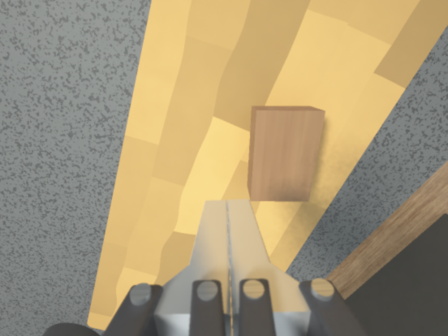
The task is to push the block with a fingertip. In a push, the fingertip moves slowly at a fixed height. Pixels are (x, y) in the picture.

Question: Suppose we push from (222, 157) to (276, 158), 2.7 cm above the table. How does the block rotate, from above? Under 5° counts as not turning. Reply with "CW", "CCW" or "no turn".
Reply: no turn
